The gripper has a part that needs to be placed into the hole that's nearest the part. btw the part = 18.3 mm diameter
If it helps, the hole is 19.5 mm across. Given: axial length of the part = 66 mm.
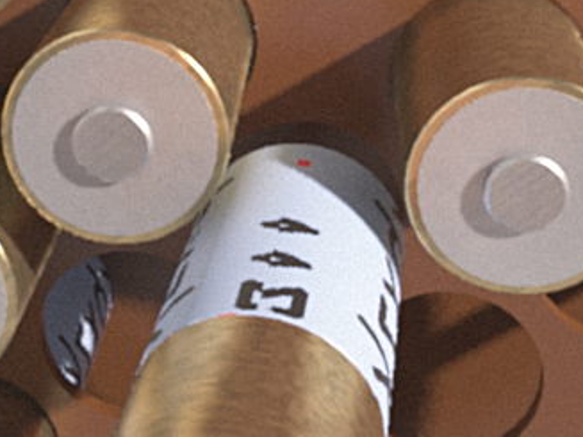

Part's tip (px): (301, 236)
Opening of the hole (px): (304, 213)
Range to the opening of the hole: 14.5 cm
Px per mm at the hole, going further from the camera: 9.3
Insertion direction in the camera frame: [0.11, -0.27, 0.96]
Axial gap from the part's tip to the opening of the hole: 14.0 mm
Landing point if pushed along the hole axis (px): (305, 176)
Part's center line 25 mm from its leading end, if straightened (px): (290, 380)
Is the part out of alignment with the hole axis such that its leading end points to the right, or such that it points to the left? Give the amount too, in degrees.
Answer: Right, 4°
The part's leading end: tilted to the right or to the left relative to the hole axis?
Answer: Right
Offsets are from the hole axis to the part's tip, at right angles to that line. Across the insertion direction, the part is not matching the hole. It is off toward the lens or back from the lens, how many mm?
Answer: Toward the lens, 4.0 mm.
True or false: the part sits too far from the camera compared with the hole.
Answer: False
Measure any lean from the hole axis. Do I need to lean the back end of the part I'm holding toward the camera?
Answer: Yes.
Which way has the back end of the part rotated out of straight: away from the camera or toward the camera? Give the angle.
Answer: Away from the camera, 4°
